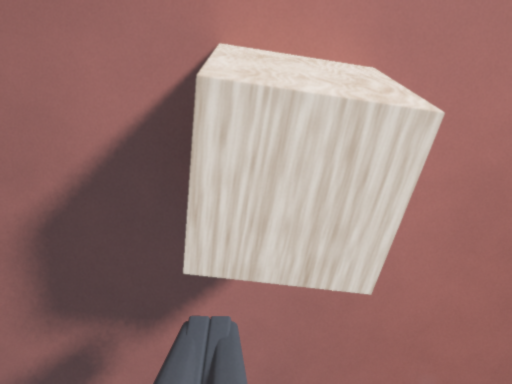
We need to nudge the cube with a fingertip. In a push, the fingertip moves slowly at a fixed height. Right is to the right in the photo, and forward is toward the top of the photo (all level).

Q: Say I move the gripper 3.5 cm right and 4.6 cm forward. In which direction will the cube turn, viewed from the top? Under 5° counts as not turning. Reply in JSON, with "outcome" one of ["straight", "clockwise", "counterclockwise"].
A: {"outcome": "counterclockwise"}

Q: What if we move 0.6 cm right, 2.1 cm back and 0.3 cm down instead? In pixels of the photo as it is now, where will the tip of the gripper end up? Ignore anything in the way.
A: (229, 365)

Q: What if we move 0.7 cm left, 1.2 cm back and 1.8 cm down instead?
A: (202, 318)

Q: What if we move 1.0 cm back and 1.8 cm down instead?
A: (217, 314)

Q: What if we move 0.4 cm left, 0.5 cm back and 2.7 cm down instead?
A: (210, 291)

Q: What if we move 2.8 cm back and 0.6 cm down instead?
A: (216, 369)
